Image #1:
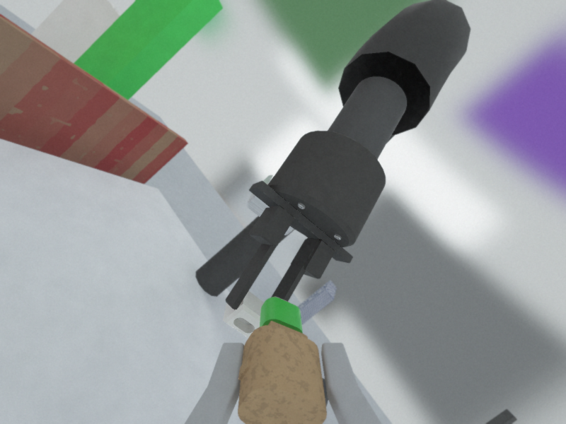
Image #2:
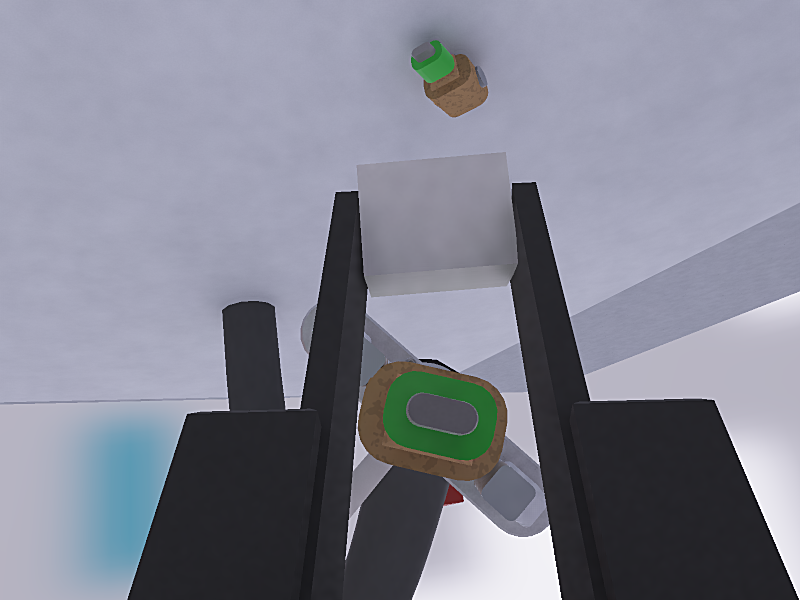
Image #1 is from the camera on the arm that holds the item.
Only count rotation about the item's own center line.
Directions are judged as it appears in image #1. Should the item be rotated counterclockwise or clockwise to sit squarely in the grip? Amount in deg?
29° counterclockwise
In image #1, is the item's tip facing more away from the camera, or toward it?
Away
